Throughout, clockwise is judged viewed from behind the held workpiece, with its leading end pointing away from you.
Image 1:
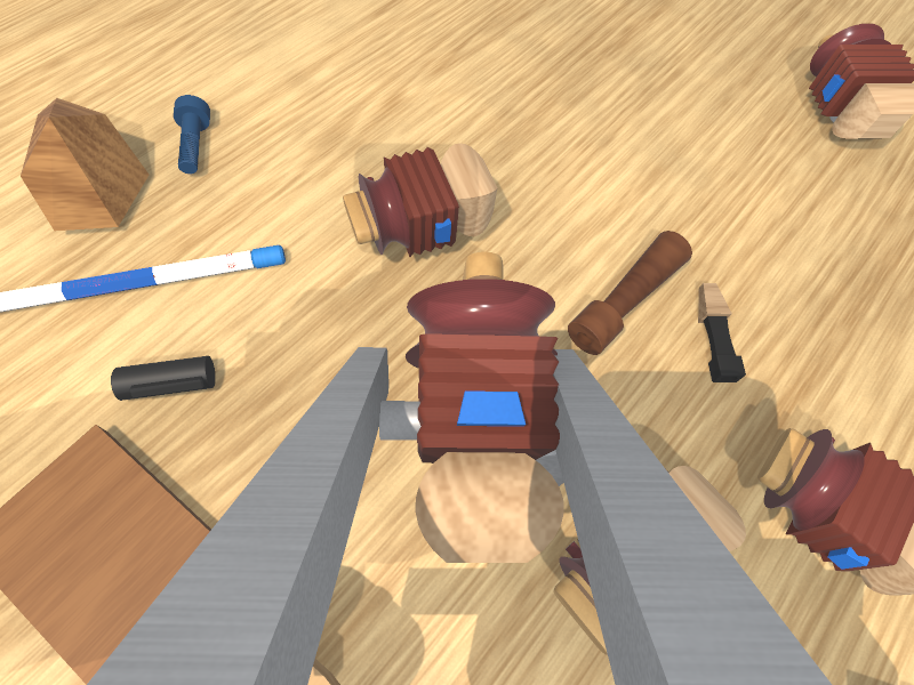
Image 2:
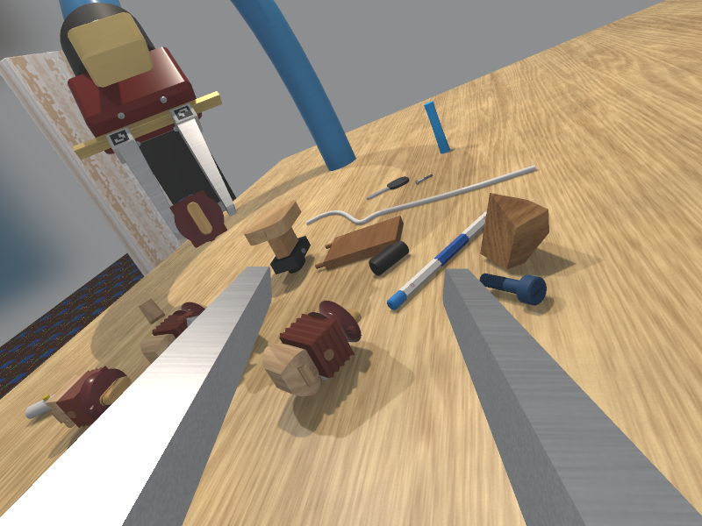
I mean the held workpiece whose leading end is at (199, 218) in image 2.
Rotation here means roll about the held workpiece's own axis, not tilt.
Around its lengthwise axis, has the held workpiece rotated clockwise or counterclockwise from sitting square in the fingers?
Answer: Clockwise
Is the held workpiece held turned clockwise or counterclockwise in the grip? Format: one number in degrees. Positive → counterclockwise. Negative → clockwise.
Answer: -4
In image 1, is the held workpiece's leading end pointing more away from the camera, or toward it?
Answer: Away
